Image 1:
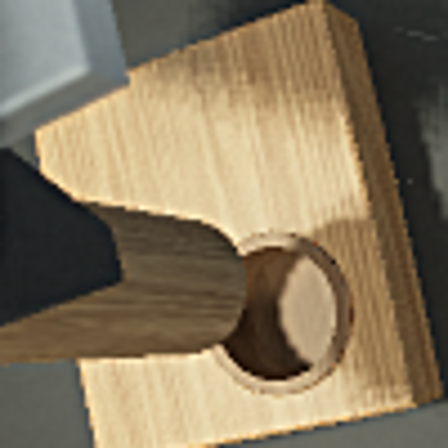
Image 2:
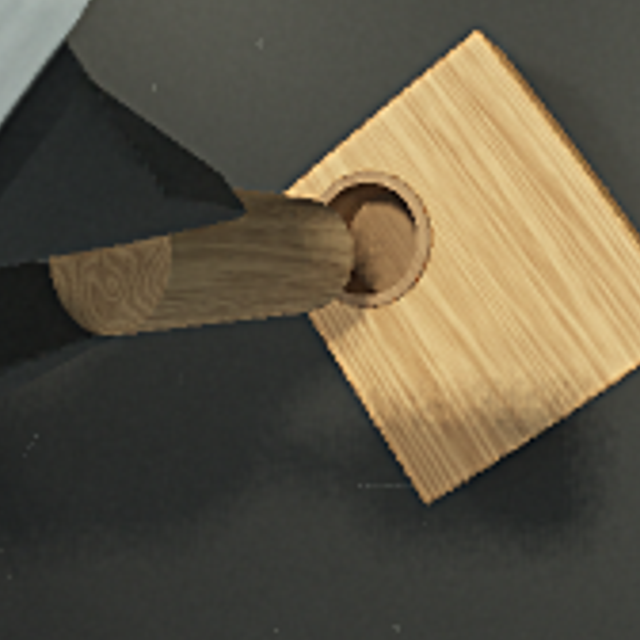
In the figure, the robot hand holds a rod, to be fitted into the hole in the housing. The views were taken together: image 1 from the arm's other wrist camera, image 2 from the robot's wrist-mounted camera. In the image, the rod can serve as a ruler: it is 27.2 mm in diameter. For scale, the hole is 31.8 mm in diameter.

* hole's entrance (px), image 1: (273, 313)
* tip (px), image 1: (186, 287)
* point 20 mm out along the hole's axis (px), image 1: (233, 317)
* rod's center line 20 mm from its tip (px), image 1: (130, 283)
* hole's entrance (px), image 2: (364, 238)
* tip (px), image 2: (301, 254)
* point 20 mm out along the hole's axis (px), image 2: (331, 234)
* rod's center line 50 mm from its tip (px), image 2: (174, 254)
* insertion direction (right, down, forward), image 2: [0.42, -0.02, 0.91]
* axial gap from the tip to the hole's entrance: 40.2 mm
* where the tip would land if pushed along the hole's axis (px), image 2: (373, 261)
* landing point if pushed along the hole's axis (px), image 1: (272, 285)
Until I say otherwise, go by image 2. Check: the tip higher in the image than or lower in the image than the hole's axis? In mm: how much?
lower, 5.9 mm
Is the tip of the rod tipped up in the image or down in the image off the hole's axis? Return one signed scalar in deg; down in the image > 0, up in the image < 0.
-1.9
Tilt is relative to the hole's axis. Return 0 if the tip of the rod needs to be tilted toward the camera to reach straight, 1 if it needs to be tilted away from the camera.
0
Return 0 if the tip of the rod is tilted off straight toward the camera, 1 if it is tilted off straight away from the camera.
1
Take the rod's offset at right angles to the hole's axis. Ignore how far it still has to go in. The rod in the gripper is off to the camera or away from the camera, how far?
To the camera, 3.4 mm.
